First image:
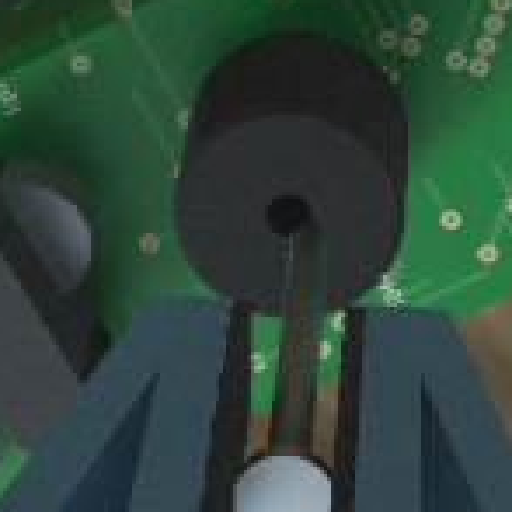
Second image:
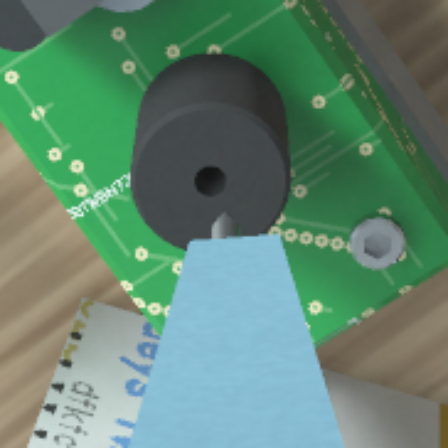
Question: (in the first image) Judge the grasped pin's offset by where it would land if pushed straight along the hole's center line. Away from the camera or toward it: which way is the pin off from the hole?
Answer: toward
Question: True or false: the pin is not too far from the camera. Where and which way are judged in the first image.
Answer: True
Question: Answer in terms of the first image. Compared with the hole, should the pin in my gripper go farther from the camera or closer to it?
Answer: It should go farther from the camera.
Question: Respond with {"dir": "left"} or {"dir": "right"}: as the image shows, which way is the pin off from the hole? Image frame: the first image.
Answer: {"dir": "right"}
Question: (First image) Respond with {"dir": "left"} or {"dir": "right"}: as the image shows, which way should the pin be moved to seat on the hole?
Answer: {"dir": "left"}
